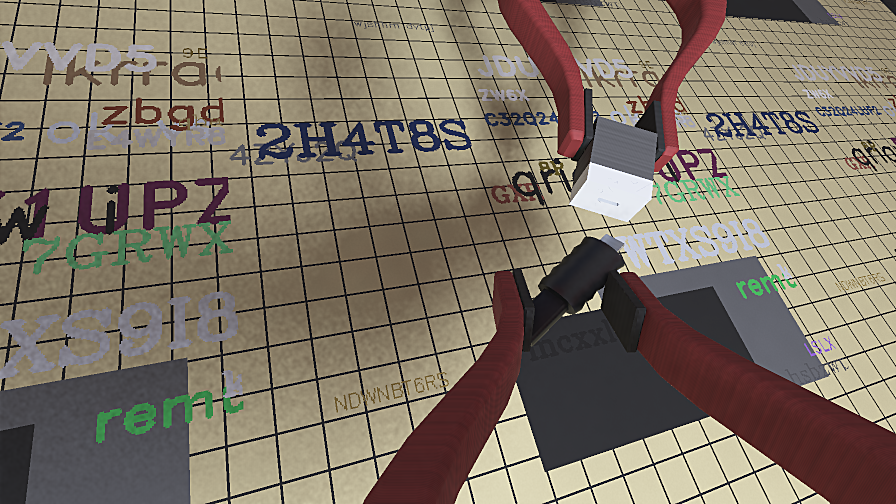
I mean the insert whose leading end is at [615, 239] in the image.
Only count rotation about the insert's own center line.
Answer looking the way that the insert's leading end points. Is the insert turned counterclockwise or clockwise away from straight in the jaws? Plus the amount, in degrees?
counterclockwise, 25°

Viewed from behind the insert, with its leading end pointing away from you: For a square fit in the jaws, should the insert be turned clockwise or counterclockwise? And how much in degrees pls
clockwise, 25°

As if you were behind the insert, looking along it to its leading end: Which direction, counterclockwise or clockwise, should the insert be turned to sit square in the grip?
clockwise

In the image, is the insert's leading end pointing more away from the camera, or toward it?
away

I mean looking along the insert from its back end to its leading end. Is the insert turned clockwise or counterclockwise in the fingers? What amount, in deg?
counterclockwise, 25°
